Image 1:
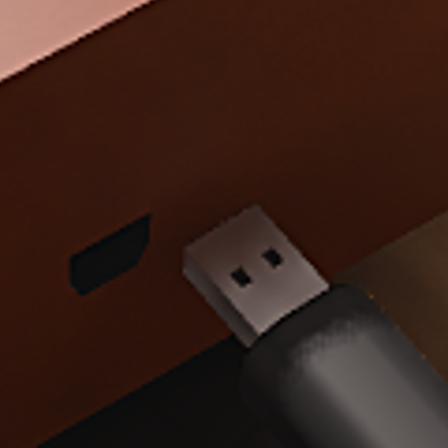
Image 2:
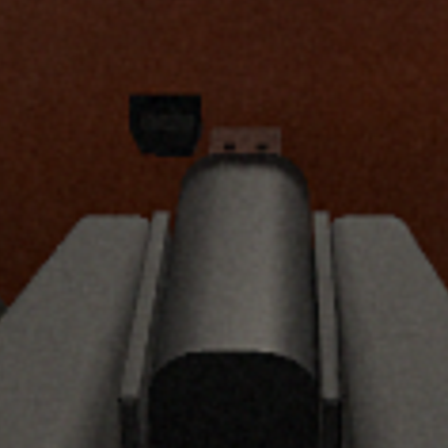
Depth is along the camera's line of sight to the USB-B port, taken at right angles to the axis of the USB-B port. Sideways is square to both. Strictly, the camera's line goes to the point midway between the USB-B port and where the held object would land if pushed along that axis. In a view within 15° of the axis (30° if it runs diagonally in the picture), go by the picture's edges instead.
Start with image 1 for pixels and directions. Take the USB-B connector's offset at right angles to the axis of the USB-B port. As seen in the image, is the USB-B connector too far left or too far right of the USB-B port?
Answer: Too far right
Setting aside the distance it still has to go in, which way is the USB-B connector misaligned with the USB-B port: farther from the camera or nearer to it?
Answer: Farther
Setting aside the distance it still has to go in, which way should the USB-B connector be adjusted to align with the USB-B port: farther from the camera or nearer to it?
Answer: Nearer
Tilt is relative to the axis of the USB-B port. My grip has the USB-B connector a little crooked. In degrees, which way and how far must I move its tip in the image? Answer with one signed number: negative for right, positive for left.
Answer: -2.4°
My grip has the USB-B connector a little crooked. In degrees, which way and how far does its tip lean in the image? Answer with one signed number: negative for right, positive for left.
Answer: 2.4°
